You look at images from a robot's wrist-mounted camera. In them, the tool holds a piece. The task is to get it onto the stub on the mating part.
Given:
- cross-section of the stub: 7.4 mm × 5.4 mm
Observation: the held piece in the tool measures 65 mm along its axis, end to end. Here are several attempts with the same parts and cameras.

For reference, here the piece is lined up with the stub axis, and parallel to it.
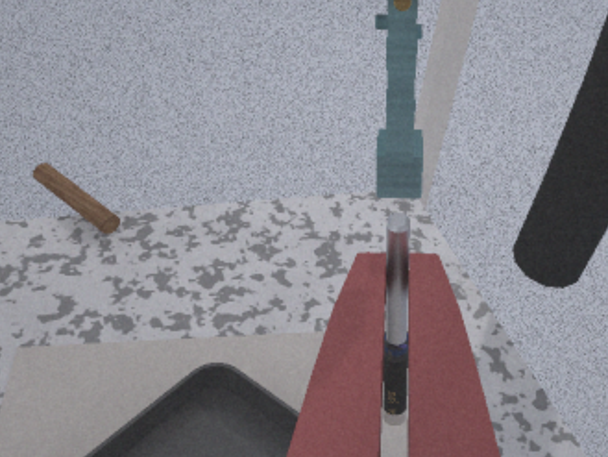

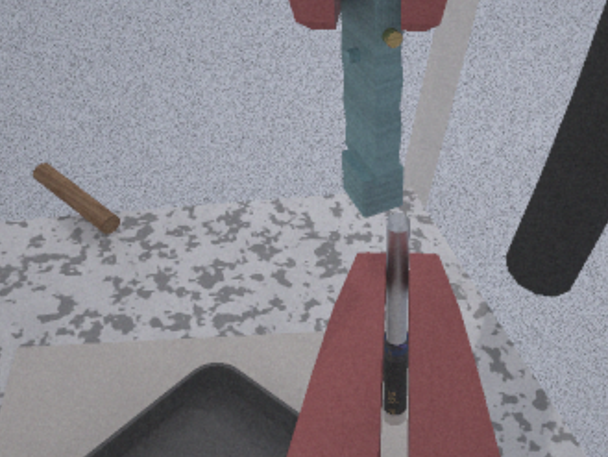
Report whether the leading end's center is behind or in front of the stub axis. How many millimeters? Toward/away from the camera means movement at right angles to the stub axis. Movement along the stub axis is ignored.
behind, 0.9 mm

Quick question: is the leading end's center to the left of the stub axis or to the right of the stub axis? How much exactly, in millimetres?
left, 6.0 mm

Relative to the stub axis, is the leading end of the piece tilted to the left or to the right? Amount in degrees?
0°

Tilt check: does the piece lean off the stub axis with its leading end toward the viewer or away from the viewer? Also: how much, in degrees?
away, 7°

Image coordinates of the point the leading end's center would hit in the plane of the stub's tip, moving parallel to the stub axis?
[372, 216]

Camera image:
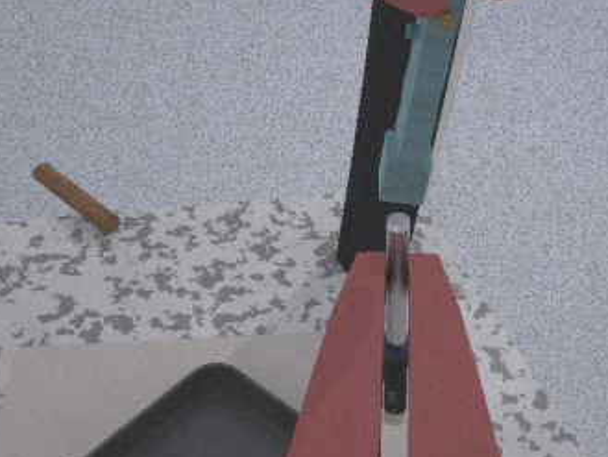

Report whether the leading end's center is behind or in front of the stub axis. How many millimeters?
0.0 mm

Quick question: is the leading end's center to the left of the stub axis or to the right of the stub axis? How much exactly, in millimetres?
right, 0.3 mm

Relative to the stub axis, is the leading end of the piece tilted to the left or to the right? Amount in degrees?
left, 9°

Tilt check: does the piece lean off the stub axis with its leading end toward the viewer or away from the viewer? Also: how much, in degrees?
away, 4°

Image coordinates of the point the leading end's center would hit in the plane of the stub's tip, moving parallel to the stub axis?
[399, 219]

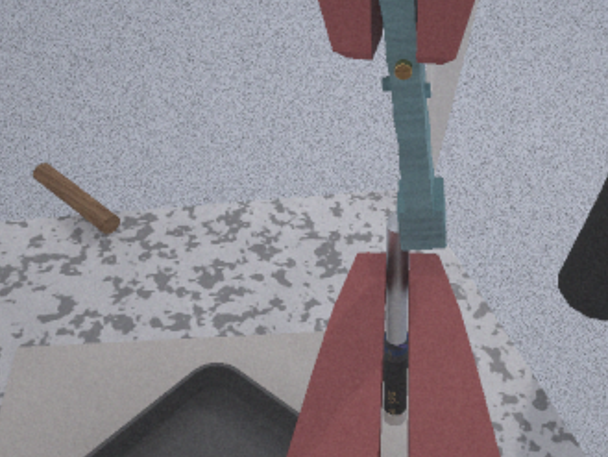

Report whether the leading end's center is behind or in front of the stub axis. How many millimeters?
in front, 6.4 mm

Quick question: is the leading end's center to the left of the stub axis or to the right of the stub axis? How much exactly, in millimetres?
right, 6.0 mm

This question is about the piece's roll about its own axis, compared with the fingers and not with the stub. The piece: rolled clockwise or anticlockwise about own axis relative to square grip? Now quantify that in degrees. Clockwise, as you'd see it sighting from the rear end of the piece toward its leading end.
anticlockwise, 5°

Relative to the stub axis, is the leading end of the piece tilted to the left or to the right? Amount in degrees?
right, 7°

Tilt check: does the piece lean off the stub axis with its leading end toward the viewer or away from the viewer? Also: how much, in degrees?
away, 3°

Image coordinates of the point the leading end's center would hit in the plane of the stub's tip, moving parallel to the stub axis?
[424, 237]

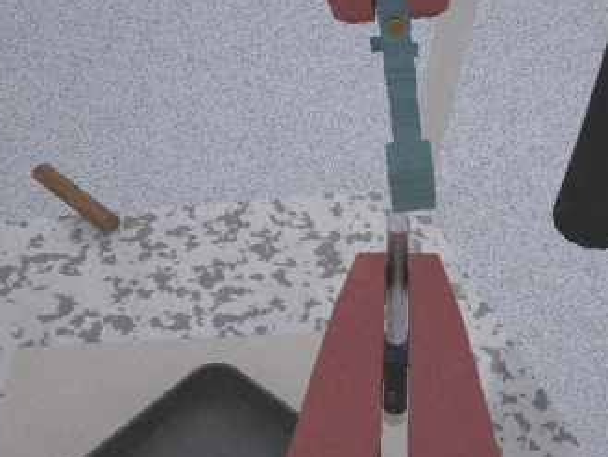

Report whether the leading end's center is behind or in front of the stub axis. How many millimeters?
in front, 0.2 mm

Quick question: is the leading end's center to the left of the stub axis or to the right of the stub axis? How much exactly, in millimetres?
right, 3.2 mm

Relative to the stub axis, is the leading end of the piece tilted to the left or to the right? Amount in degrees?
right, 6°

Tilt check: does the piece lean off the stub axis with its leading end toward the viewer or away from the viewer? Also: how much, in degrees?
away, 3°

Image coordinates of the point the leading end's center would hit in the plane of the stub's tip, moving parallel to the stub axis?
[412, 220]

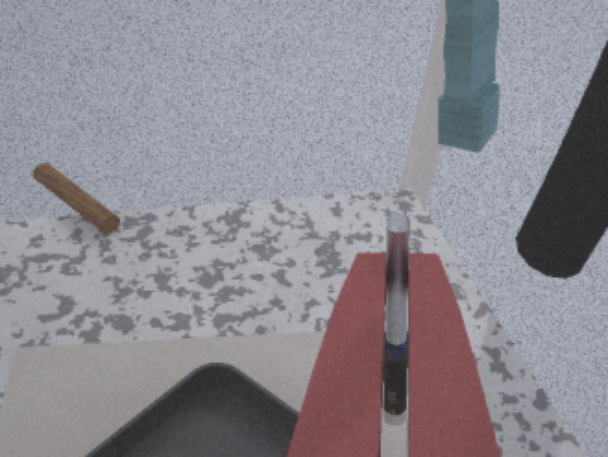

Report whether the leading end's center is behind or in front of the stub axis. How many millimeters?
behind, 4.3 mm

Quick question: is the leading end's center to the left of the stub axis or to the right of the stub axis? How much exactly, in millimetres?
right, 14.7 mm

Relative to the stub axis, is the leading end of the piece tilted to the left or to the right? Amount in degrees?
right, 2°

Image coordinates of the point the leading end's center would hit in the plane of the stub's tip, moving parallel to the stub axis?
[461, 211]

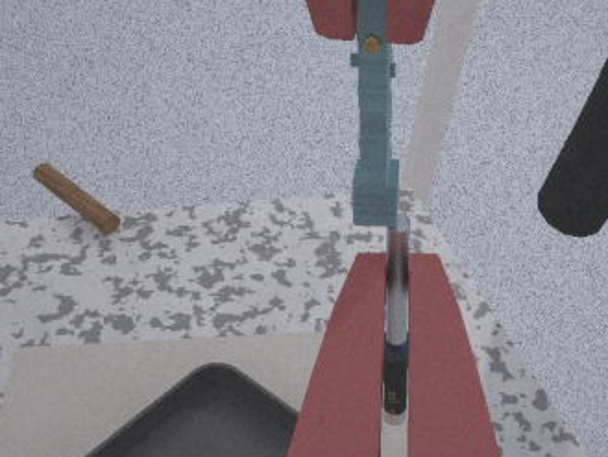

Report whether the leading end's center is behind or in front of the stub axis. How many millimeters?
behind, 1.4 mm

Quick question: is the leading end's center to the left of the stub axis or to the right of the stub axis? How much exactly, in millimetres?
left, 5.1 mm

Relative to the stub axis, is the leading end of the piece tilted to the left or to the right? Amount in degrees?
0°

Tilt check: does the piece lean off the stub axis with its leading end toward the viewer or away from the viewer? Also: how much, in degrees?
0°

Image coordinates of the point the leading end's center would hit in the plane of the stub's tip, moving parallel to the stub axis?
[376, 215]

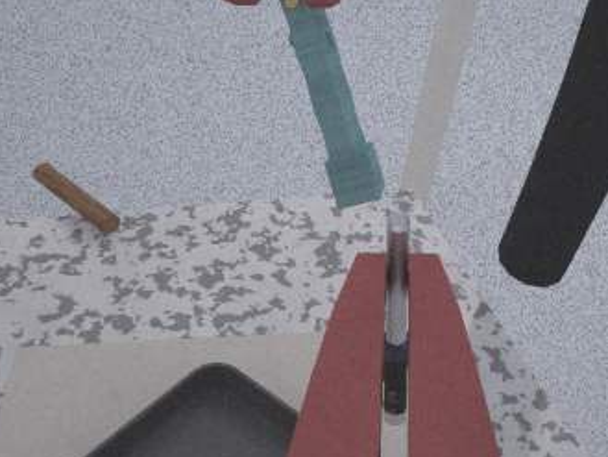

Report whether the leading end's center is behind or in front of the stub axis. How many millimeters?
behind, 0.3 mm

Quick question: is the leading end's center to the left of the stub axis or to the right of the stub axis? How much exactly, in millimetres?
left, 8.2 mm

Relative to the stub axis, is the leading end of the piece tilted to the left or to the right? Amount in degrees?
right, 16°

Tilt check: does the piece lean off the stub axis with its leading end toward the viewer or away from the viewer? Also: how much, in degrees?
toward, 21°

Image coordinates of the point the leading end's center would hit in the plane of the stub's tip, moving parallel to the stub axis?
[363, 218]
